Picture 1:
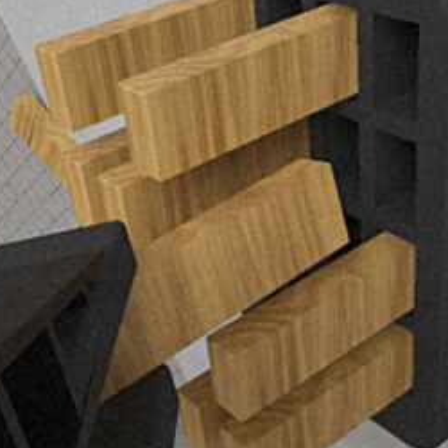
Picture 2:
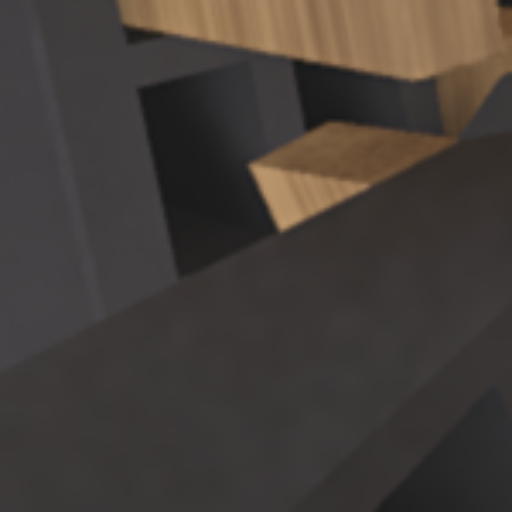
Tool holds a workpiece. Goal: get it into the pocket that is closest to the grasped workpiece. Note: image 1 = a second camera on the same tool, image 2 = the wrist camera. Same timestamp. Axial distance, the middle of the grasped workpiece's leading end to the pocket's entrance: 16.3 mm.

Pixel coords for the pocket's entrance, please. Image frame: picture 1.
[394, 178]

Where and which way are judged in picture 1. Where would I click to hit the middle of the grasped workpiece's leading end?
[326, 199]

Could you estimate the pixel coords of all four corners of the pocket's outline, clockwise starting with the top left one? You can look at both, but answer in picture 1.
[373, 127], [417, 143], [415, 228], [374, 209]

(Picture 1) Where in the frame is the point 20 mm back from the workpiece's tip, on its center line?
[236, 253]

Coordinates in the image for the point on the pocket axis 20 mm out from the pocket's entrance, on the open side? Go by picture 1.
[314, 222]

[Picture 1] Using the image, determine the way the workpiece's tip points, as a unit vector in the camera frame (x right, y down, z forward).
[0.76, -0.46, 0.46]

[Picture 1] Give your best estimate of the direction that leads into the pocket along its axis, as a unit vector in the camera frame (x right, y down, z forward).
[0.77, -0.41, 0.49]

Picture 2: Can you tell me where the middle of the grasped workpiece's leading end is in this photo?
[324, 221]

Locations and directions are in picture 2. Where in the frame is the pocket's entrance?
[214, 168]

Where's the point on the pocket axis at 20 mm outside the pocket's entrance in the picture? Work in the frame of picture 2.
[331, 202]

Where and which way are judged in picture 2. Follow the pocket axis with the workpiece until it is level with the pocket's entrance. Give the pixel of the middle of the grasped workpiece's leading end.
[229, 192]

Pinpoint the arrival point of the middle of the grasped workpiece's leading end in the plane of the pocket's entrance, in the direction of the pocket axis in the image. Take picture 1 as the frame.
[391, 164]

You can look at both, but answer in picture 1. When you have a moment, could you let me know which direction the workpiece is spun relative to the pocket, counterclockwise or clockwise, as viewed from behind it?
Counterclockwise

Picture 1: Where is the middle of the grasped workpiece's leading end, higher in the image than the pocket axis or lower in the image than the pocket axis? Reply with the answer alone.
Higher

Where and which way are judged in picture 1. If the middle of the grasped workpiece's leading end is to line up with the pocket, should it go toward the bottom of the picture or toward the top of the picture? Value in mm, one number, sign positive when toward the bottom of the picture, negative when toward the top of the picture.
3

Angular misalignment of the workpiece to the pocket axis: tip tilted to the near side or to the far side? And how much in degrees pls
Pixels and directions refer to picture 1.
1.9° to the near side

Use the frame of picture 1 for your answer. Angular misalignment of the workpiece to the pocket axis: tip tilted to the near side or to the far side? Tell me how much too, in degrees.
1.9° to the near side

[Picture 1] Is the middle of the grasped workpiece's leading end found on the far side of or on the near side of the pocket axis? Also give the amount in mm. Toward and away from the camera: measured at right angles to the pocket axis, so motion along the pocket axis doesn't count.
1 mm to the near side

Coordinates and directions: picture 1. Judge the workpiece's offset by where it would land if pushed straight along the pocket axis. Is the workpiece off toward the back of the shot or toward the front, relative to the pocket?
Toward the front

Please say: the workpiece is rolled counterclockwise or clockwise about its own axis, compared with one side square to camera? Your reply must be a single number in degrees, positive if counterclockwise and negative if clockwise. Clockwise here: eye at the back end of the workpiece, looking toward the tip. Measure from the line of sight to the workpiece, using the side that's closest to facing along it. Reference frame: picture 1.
-28.7

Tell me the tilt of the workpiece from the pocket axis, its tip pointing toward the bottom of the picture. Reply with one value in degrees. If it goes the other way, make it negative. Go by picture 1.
-2.7

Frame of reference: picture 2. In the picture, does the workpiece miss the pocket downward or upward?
It misses downward in the picture.
